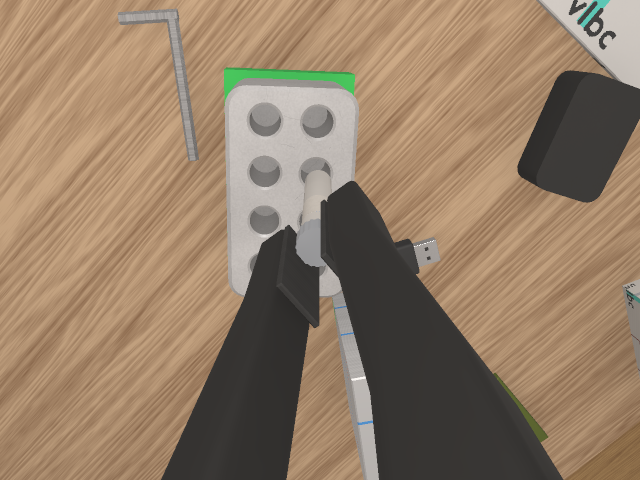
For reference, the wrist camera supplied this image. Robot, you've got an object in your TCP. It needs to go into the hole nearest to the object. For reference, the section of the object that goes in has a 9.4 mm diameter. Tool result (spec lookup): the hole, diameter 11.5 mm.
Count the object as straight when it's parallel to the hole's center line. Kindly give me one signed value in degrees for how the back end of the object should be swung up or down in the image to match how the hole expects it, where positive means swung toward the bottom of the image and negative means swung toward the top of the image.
-4°
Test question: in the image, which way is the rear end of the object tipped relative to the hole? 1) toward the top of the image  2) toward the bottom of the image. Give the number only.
2
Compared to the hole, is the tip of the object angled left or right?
Right.
